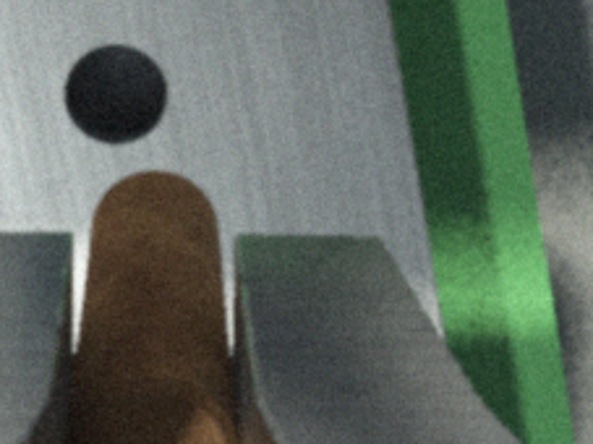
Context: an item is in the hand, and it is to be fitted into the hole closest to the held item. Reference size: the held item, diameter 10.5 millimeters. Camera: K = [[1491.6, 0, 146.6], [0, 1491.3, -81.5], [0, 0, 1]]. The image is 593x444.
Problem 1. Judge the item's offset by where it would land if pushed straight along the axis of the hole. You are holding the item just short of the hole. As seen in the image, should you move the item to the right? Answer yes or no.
No

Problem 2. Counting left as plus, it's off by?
-4.3 mm

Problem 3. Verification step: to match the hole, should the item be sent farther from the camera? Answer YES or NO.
NO
